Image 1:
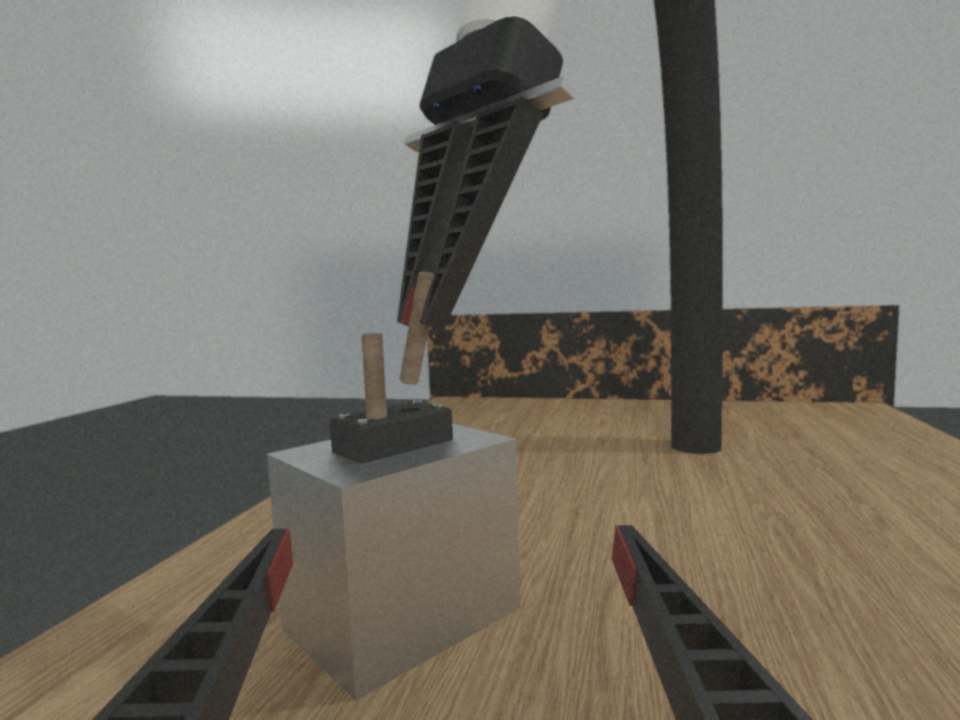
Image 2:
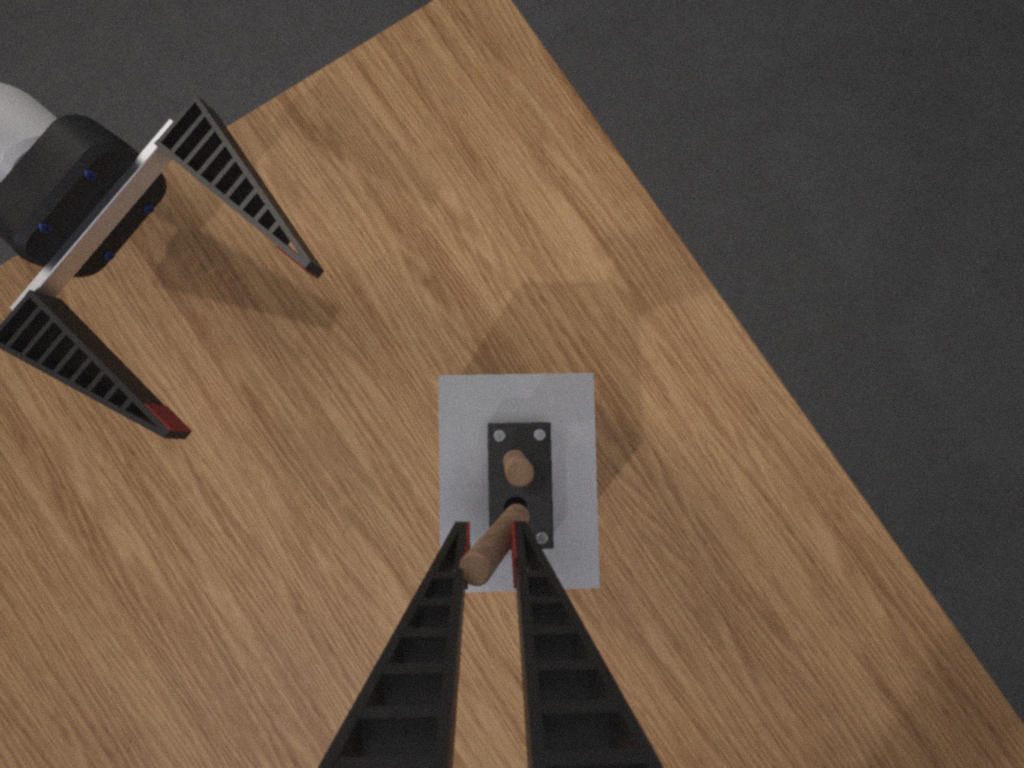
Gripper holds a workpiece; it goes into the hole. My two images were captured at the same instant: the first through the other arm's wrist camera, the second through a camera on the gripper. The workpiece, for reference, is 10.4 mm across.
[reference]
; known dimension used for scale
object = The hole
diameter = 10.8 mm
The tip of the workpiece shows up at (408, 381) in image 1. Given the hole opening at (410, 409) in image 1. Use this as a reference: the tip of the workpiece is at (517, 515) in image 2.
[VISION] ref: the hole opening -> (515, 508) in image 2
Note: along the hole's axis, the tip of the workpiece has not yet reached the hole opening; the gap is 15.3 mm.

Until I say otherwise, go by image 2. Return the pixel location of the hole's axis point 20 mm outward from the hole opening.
(518, 517)

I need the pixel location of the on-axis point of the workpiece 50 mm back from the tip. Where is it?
(482, 560)

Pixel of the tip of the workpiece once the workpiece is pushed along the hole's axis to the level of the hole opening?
(515, 508)

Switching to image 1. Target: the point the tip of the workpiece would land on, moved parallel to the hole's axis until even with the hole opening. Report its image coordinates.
(410, 409)

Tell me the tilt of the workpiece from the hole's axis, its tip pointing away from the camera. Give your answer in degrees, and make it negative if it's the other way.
11

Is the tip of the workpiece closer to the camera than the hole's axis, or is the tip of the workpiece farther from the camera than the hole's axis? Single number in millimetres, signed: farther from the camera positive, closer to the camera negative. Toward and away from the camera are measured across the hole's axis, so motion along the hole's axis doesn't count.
0

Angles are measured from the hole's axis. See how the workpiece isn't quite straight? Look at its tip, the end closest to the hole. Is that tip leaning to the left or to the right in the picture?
Left

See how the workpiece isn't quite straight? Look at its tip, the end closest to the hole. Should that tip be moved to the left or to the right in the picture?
Right
